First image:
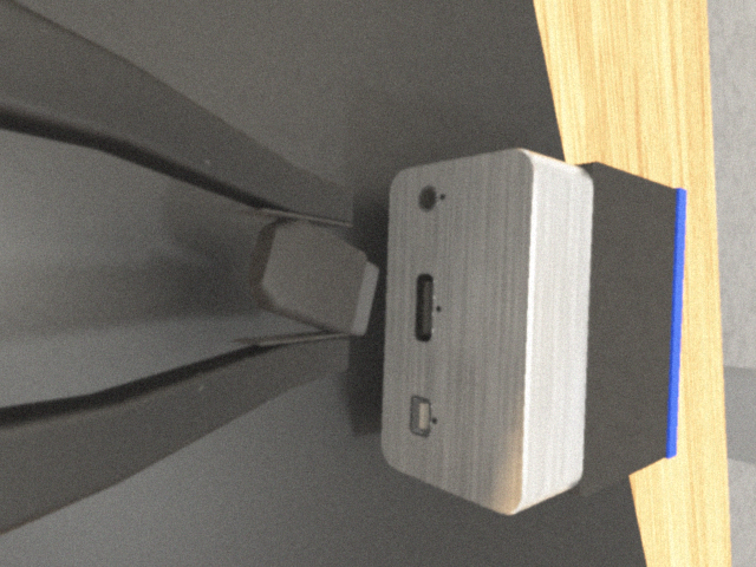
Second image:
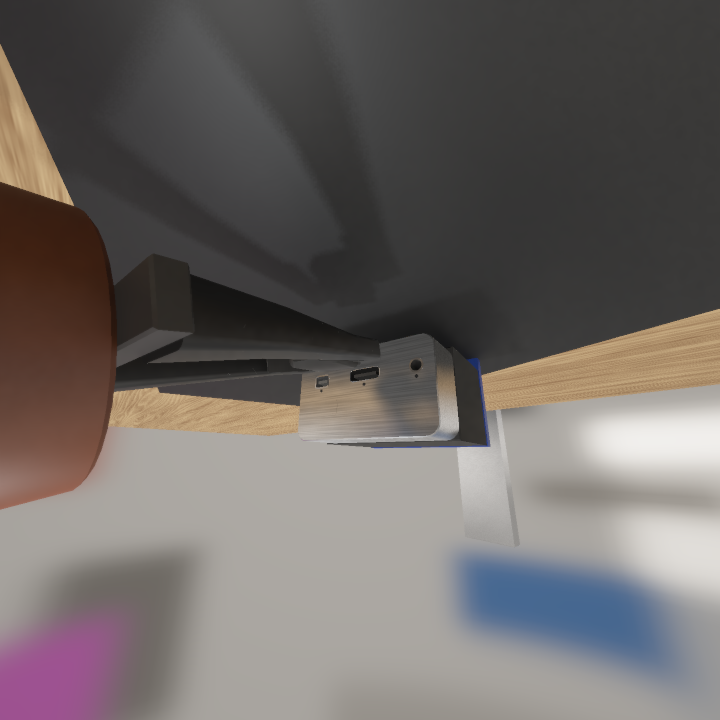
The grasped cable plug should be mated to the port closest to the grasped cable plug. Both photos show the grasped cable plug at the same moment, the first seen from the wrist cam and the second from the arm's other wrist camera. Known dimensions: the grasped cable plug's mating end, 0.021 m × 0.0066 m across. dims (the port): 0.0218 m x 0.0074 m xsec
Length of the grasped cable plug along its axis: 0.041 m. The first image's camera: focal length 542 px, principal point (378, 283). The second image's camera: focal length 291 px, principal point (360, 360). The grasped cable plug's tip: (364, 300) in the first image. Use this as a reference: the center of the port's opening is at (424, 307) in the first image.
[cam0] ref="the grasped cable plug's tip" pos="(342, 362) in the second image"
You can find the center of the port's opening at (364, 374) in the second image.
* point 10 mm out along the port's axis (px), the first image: (401, 308)
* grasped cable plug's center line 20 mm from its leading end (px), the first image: (320, 280)
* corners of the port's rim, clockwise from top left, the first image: (417, 274), (433, 274), (431, 342), (414, 340)
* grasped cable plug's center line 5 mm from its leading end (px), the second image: (339, 361)
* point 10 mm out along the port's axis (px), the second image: (354, 370)
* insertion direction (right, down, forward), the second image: [0.57, 0.27, 0.78]
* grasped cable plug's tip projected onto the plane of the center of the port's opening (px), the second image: (367, 373)
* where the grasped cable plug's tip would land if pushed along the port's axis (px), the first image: (424, 300)
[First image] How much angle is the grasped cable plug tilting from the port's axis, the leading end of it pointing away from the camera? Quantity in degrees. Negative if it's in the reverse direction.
13
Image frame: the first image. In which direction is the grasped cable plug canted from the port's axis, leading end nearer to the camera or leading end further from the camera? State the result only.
further
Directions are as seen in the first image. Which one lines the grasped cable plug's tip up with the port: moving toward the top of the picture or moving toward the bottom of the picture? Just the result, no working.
down
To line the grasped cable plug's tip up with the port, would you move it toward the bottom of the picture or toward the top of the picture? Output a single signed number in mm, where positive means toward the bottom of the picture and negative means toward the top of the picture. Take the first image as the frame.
2
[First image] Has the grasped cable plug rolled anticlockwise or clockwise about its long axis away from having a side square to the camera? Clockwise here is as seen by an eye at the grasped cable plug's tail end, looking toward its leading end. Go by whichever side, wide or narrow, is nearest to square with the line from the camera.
anticlockwise
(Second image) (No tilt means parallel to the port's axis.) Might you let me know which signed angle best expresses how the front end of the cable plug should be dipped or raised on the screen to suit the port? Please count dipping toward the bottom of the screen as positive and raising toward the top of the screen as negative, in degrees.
+3°
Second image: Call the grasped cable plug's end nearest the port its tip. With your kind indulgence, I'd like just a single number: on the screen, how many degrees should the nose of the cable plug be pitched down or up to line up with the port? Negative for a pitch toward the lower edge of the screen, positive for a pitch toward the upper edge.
-3°
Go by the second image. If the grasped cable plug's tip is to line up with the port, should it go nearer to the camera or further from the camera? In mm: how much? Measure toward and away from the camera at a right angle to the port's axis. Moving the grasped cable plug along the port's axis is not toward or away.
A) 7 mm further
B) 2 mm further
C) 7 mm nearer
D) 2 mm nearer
B
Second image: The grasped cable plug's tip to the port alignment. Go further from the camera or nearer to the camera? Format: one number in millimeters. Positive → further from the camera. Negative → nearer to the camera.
2
